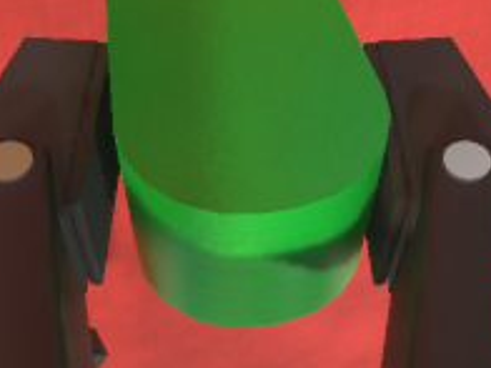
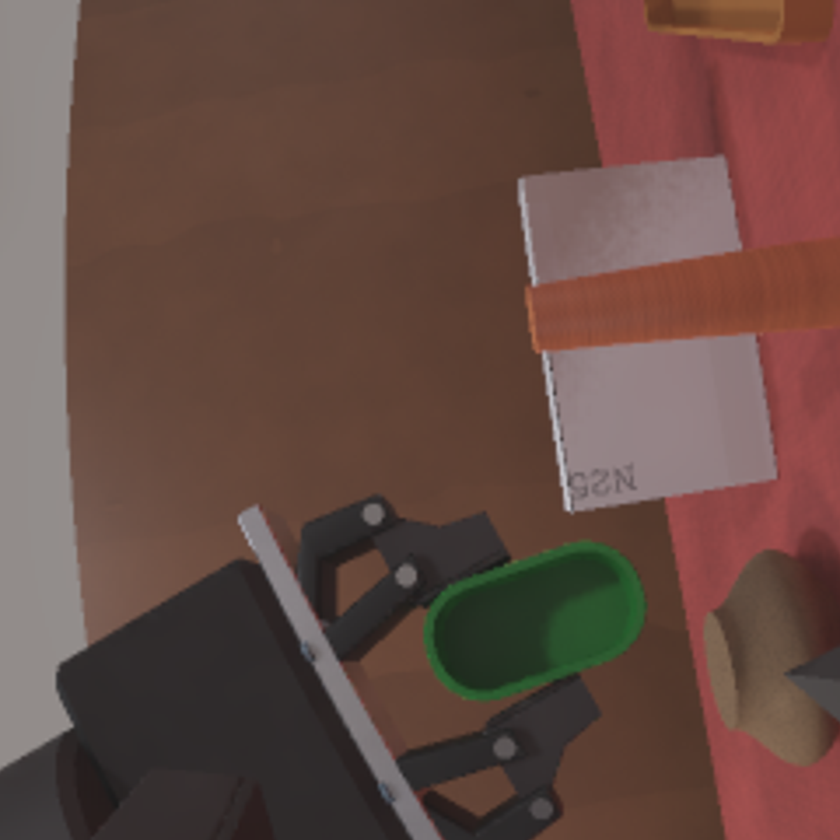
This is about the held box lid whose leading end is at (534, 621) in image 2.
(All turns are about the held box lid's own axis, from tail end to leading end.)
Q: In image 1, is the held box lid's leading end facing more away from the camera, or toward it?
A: away
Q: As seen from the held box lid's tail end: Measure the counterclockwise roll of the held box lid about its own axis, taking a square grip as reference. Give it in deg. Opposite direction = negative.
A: 11
